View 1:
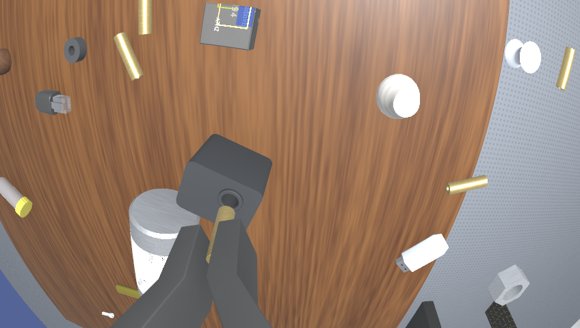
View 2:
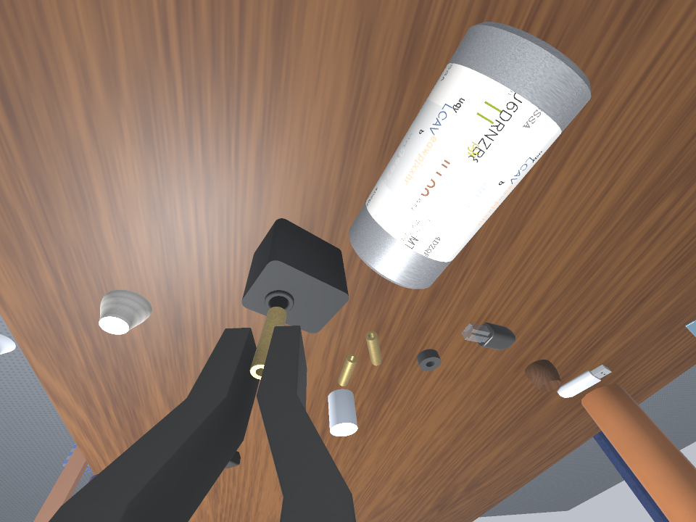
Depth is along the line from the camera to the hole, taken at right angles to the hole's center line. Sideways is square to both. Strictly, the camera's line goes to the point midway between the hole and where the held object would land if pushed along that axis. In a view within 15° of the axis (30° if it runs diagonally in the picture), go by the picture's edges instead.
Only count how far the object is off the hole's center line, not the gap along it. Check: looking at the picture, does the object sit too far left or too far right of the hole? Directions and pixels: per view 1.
Too far right
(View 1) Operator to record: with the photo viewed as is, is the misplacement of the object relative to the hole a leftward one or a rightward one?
Rightward
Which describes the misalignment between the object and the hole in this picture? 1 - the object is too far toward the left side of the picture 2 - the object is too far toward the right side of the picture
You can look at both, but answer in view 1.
2
